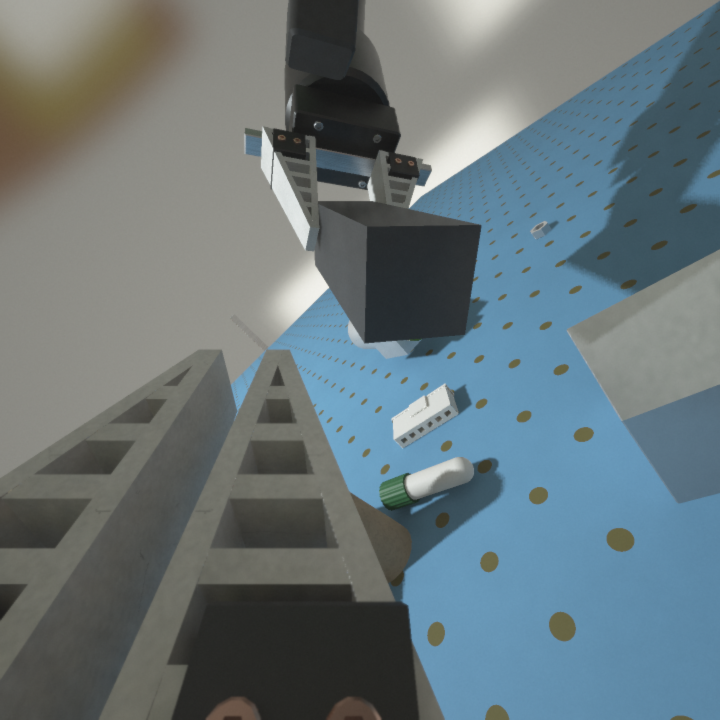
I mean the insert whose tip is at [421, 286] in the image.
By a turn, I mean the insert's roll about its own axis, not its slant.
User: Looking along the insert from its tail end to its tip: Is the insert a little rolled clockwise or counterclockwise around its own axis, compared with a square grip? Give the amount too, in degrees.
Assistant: Clockwise, 8 degrees
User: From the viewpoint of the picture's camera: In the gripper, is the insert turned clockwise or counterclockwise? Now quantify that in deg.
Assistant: Counterclockwise, 8 degrees
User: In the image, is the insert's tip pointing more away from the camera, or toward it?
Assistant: Toward
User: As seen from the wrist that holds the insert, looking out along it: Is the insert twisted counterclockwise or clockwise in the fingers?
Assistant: Clockwise
